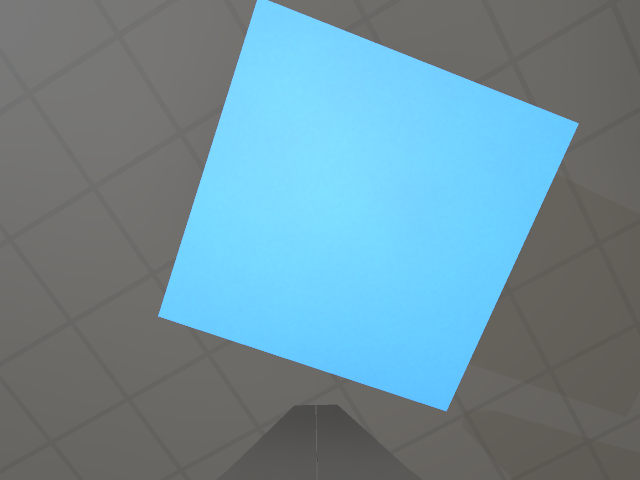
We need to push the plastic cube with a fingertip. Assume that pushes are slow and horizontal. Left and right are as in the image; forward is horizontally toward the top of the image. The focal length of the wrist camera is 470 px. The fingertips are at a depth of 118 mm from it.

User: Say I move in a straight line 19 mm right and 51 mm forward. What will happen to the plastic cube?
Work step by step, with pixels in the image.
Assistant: The push goes from [316, 413] to [398, 210].
In the image, it goes mostly up.
The center of mass is at [348, 202]. Projected to the push's height, it's at [352, 209].
The push's line passes right of the center of mass.
Pushing up, right of the center of mass, turns it counterclockwise.
Answer: It slides, and turns counterclockwise by about 25° (seen from above).

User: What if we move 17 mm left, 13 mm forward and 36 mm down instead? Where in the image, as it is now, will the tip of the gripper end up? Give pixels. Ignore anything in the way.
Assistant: [260, 314]

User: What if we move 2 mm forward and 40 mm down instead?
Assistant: [315, 341]

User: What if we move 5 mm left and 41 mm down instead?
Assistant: [300, 344]
